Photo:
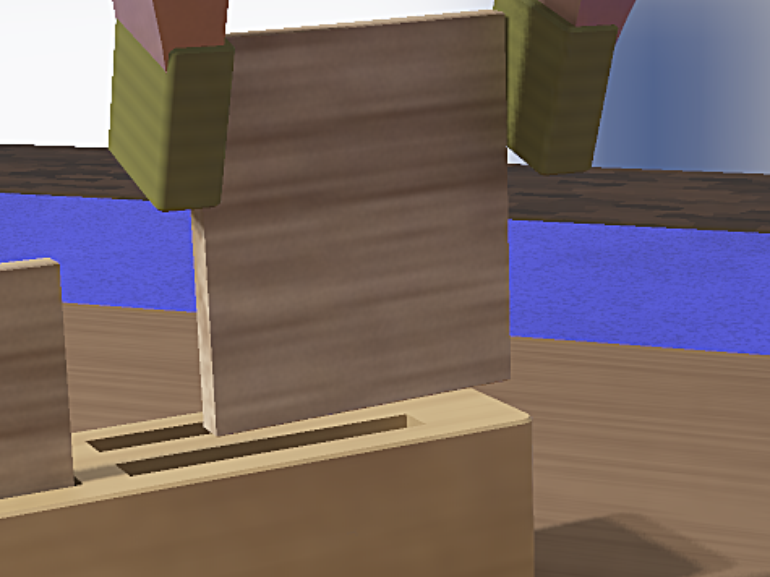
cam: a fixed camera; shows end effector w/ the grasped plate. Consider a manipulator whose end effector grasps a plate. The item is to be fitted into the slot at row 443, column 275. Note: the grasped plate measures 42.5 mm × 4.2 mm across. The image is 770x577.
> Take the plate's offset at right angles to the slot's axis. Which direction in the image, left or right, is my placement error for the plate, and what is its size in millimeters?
Right, 12 mm
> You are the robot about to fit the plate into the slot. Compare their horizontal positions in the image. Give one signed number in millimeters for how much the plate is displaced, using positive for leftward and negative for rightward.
-12 mm
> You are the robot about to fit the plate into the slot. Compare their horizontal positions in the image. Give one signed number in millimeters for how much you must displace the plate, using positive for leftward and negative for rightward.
+12 mm
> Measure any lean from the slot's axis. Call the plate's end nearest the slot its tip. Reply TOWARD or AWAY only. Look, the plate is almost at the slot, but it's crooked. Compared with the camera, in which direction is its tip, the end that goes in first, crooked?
AWAY
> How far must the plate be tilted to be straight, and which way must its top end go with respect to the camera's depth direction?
2 degrees, top end away from the camera
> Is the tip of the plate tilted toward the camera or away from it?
away
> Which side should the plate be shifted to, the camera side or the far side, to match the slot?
The far side, 16 mm.
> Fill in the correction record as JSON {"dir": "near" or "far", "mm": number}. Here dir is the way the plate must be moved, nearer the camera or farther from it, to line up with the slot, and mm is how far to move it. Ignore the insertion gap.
{"dir": "far", "mm": 16}
